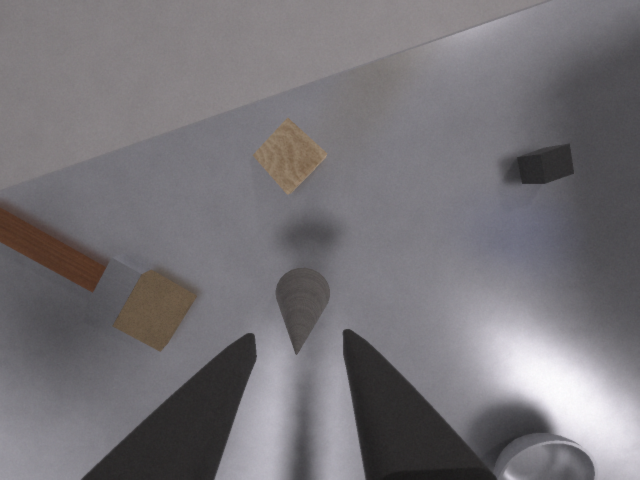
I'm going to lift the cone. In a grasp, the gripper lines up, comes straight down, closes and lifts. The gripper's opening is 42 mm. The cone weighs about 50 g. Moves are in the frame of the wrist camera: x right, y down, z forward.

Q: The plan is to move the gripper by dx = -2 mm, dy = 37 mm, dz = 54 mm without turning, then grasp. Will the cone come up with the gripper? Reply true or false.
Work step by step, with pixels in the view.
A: Open fingertips: (271, 368) and (332, 365)
Their height above the table: 61 mm
Way in: clear.
Between the pads: nothing. They close 12 mm to the side of it.
Answer: false
